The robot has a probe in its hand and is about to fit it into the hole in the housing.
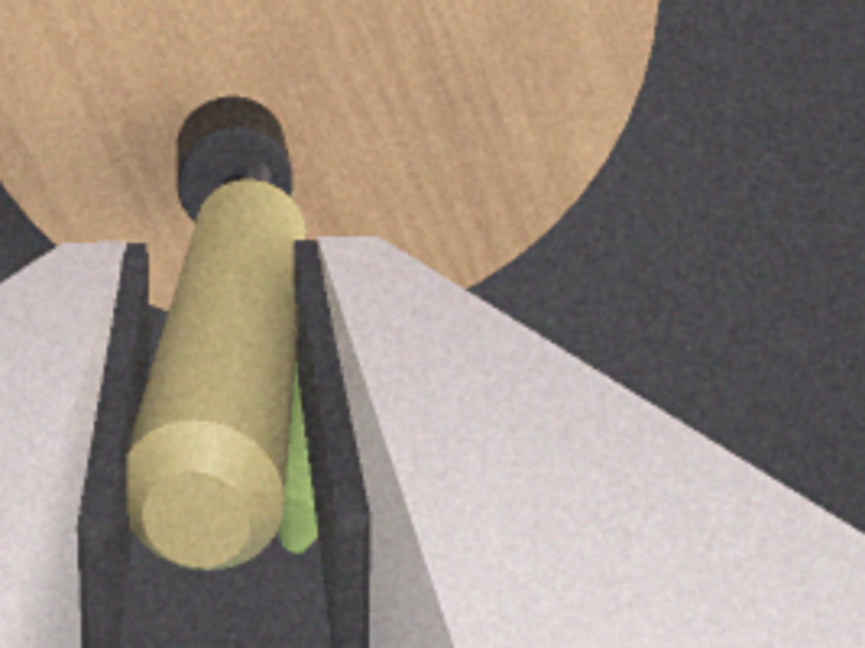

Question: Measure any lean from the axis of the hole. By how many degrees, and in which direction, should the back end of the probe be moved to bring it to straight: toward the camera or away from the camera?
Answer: 3°, away from the camera

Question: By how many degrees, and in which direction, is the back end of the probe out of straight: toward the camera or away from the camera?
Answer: 3°, toward the camera

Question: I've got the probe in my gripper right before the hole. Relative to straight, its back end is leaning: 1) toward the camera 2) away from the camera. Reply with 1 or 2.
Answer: 1

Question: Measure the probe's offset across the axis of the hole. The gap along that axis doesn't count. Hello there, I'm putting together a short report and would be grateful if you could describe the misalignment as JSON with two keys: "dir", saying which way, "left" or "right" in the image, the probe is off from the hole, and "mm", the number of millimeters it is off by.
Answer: {"dir": "right", "mm": 3}

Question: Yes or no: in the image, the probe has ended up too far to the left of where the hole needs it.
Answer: No

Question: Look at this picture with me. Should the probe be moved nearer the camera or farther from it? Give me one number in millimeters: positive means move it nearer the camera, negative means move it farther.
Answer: -2 mm

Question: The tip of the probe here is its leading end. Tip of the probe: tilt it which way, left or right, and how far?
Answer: 9° to the left
